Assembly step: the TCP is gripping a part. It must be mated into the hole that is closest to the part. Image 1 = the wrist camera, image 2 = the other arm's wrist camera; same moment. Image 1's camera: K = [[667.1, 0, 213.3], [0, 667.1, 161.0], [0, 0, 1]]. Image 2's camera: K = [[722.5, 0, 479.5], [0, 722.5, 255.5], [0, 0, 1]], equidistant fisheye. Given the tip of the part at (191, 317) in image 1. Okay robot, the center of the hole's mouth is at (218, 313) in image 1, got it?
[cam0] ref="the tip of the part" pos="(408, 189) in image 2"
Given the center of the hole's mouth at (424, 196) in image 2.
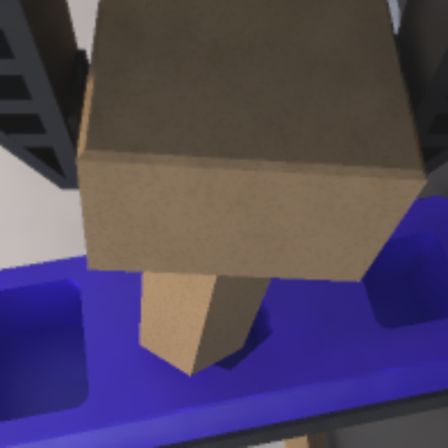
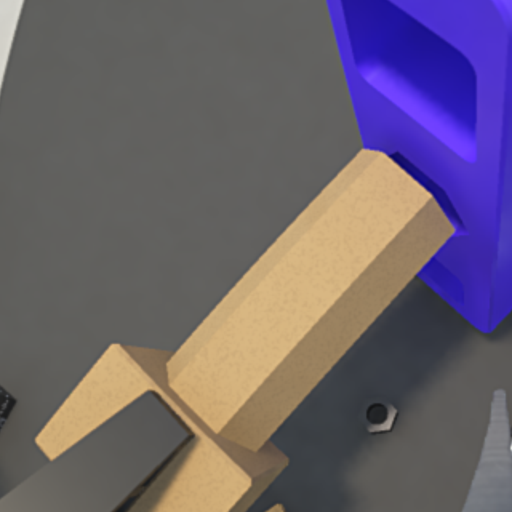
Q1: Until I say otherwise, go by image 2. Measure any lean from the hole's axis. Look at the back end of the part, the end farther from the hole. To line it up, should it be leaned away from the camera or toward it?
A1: Toward it
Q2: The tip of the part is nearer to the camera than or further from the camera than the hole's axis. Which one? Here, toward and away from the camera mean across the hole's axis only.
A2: nearer
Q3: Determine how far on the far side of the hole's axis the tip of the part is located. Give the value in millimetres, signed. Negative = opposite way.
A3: -7
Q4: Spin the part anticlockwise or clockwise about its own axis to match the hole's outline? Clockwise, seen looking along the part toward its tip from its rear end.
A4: anticlockwise
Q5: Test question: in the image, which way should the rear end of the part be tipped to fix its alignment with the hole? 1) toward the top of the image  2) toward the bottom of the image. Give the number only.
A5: 1
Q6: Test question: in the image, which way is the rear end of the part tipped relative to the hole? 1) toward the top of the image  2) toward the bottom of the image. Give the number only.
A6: 2
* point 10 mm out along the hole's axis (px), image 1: (219, 300)
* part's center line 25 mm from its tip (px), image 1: (199, 281)
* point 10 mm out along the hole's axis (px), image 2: (398, 220)
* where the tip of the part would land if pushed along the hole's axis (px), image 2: (418, 179)
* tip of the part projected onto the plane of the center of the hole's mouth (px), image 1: (192, 322)
